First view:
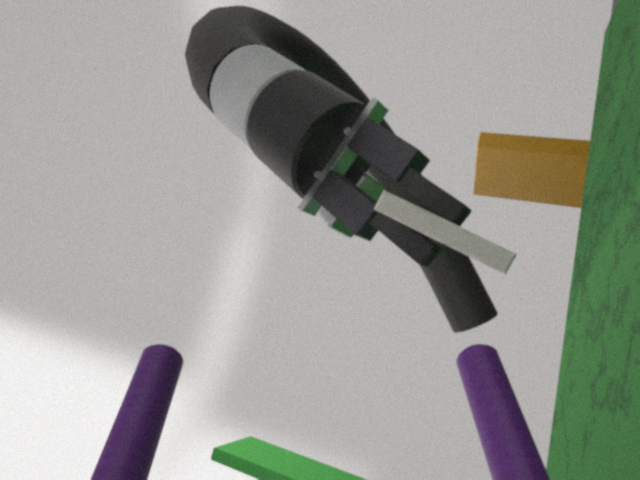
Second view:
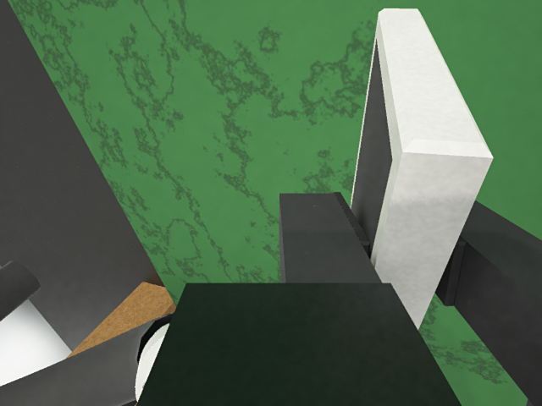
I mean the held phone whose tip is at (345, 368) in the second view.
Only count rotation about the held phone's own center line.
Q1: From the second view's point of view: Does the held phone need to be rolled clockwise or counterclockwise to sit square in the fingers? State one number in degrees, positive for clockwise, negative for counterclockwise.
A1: -10
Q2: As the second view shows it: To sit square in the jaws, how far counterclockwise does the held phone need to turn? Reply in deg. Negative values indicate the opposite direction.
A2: 10
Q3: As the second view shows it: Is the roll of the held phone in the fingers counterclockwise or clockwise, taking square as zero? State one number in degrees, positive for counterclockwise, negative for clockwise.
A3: -10
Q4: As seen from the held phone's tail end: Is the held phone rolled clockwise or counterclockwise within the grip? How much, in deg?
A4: clockwise, 10°
